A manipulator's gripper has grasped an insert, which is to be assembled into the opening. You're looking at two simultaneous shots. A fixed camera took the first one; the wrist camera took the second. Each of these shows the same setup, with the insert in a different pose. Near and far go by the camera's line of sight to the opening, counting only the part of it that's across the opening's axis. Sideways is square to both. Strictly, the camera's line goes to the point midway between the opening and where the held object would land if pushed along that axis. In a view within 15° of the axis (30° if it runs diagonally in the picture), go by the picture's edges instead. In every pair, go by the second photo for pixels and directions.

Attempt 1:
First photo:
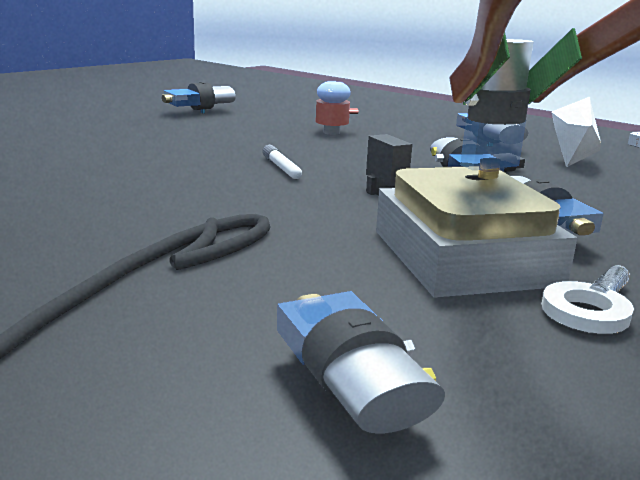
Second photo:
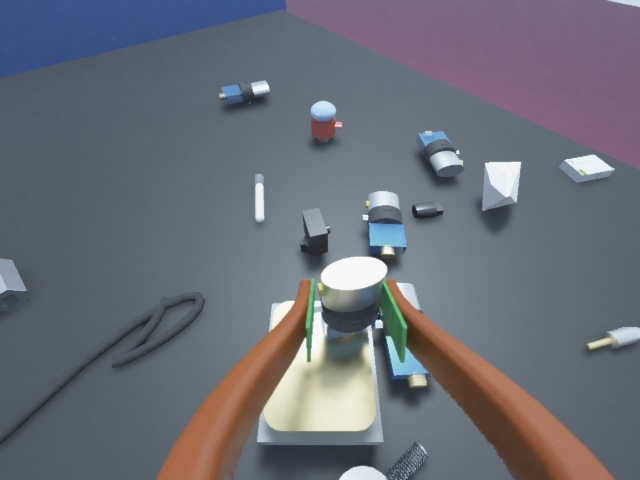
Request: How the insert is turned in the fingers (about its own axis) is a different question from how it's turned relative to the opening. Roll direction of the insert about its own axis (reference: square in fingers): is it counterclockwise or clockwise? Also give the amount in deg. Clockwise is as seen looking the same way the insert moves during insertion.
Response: counterclockwise, 12°
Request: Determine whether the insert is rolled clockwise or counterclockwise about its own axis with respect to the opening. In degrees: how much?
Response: counterclockwise, 11°
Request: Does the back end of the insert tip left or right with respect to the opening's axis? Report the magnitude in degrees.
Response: 0°
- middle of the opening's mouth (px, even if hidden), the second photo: (337, 329)
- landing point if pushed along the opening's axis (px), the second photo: (346, 330)
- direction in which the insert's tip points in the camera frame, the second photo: [0.02, 0.61, 0.79]

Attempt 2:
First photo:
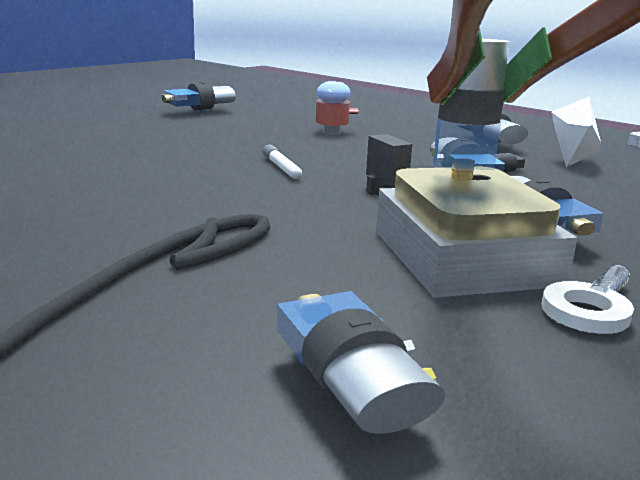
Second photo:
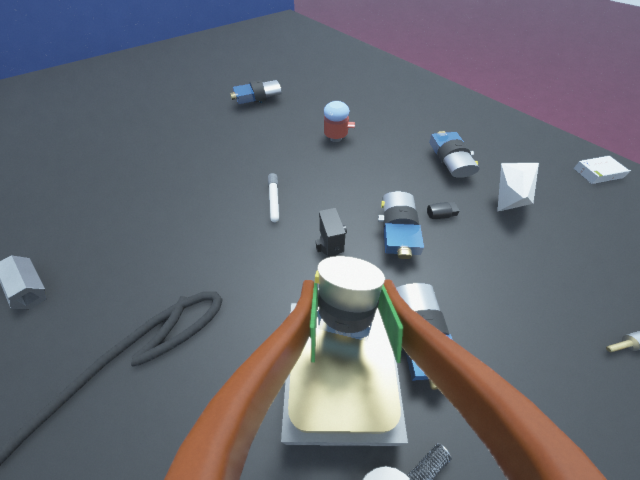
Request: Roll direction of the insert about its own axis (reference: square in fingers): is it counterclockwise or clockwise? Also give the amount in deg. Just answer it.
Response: clockwise, 14°
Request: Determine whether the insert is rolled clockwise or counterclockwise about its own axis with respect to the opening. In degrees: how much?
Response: clockwise, 14°
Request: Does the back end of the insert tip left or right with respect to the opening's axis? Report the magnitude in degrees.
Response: 0°
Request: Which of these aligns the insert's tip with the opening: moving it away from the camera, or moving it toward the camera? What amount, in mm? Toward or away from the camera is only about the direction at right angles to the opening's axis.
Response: away, 2.4 mm
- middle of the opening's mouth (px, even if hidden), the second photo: (359, 329)
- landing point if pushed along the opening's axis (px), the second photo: (343, 330)
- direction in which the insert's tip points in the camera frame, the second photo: [0.02, 0.61, 0.79]

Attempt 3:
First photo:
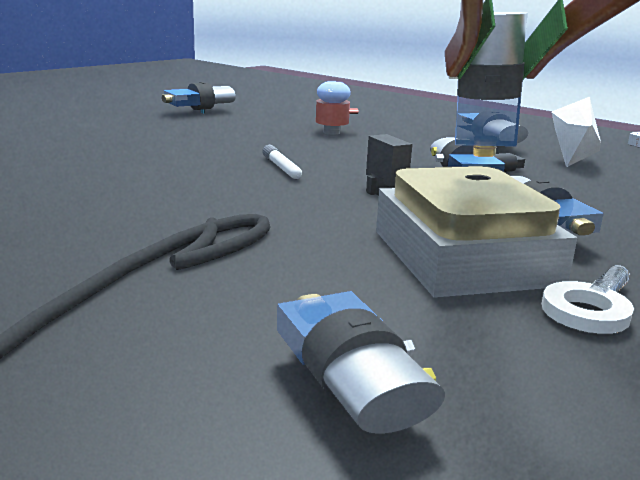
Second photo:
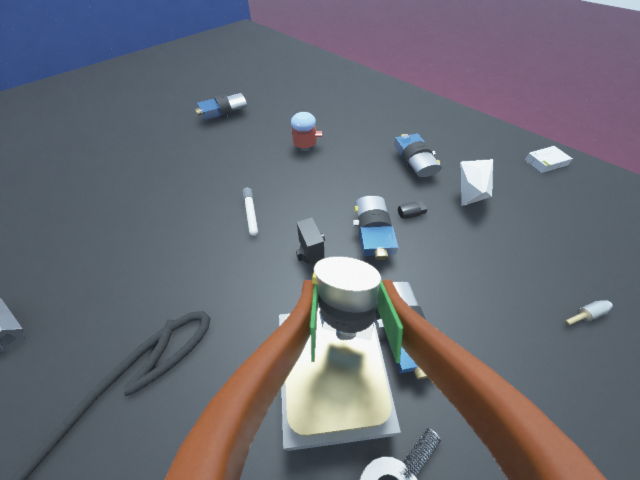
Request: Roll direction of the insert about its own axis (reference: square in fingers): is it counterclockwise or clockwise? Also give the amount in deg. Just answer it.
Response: clockwise, 16°
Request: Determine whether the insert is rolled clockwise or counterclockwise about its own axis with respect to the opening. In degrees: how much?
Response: clockwise, 23°
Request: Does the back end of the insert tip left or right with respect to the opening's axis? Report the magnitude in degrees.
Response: left, 4°
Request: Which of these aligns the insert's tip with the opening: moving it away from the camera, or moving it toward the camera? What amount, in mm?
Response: away, 2.6 mm
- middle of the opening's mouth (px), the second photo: (346, 333)
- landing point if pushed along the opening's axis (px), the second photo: (347, 337)
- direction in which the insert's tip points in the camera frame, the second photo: [0.08, 0.61, 0.79]

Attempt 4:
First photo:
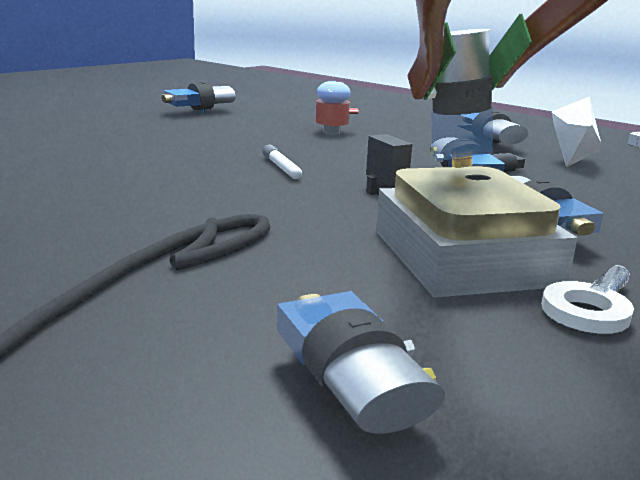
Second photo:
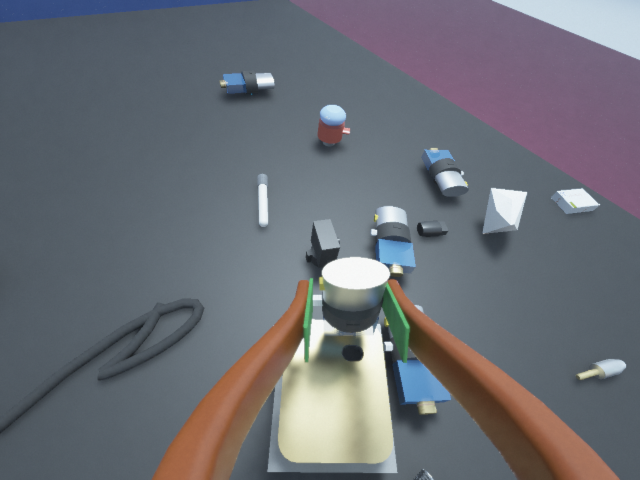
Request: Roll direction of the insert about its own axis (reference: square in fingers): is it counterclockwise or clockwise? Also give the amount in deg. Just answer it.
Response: 0°
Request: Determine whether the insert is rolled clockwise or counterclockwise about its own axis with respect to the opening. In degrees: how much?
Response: 0°
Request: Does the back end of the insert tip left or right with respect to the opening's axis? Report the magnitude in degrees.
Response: left, 7°
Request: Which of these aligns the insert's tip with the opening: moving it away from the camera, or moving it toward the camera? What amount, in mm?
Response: toward, 8.6 mm
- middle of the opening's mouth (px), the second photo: (352, 353)
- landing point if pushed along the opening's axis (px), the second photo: (346, 332)
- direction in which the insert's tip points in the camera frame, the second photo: [0.02, 0.61, 0.79]

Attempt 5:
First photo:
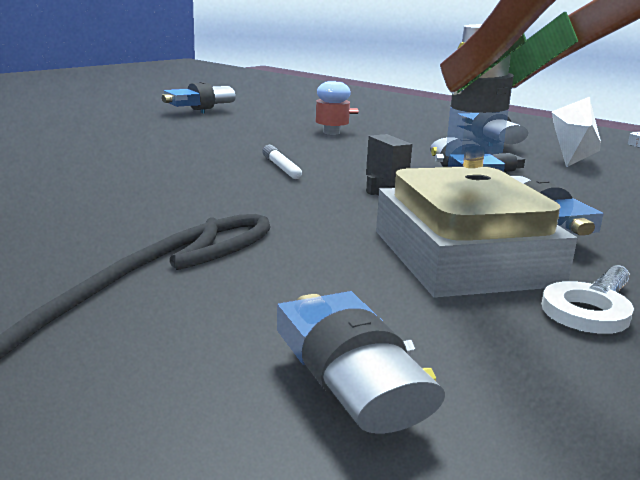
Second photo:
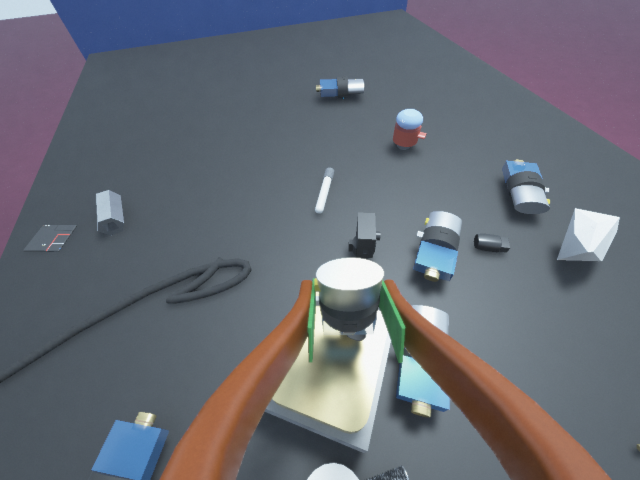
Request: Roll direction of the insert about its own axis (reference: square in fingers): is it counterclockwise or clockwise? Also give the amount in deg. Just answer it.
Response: 0°
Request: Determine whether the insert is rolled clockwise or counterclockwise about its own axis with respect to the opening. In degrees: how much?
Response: counterclockwise, 19°
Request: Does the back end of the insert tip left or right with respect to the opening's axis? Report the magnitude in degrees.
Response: left, 2°
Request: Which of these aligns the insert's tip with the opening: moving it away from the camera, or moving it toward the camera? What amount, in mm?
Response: away, 1.7 mm
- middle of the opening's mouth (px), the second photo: (356, 332)
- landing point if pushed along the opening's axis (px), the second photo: (347, 333)
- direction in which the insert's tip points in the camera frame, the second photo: [0.06, 0.60, 0.80]
